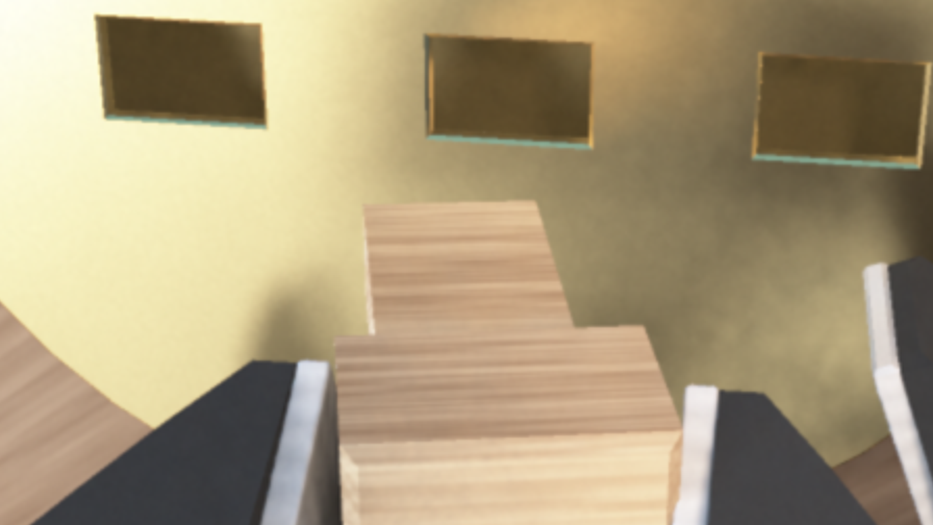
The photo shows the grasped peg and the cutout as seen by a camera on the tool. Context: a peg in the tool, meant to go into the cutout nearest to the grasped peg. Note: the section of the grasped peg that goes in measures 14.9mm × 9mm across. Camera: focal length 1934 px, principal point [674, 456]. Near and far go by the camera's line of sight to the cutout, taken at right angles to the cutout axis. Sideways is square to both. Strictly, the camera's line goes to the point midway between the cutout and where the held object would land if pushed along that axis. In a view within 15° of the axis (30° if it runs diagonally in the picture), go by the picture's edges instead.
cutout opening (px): [509, 91]
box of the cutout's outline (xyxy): [427, 36, 591, 145]
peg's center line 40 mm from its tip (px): [491, 468]
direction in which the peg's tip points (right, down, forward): [-0.17, -0.47, 0.86]
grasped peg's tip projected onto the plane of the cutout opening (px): [492, 159]

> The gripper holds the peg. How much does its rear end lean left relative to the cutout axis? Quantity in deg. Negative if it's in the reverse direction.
-13

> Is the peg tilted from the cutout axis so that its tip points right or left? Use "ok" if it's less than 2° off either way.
left

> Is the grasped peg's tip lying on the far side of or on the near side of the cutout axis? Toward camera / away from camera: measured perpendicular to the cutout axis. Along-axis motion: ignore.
far side

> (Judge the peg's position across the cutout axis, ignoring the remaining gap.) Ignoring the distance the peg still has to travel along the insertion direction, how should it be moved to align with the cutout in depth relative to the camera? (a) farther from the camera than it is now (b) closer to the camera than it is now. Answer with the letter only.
b

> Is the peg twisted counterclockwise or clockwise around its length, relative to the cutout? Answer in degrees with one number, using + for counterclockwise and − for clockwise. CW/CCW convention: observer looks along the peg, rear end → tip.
0
